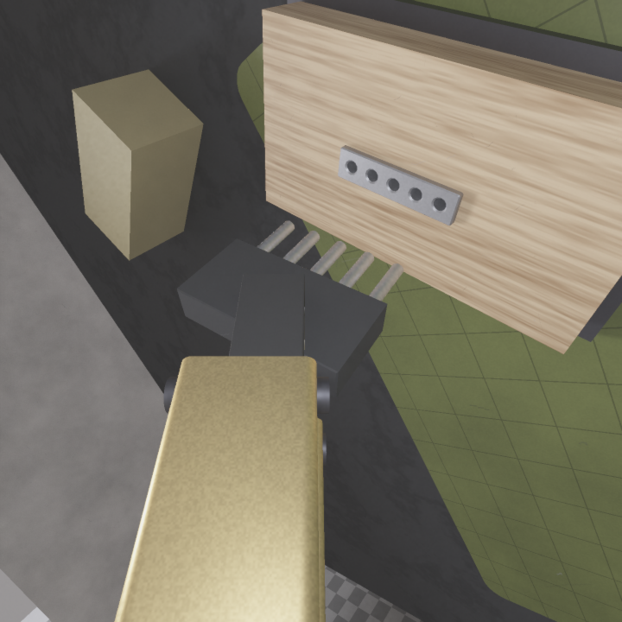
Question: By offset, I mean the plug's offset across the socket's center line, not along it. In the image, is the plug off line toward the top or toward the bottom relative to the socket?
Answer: Toward the bottom
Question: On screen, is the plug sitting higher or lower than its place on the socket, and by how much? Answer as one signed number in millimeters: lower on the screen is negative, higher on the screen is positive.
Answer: -5.2 mm
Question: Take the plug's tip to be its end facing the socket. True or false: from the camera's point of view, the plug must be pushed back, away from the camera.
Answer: True
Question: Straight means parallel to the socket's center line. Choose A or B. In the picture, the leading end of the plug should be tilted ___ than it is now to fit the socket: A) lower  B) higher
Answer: A
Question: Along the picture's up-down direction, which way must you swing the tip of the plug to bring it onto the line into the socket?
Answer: Downward
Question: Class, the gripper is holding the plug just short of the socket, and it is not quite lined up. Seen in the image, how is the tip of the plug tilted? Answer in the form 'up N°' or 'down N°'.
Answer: up 7°
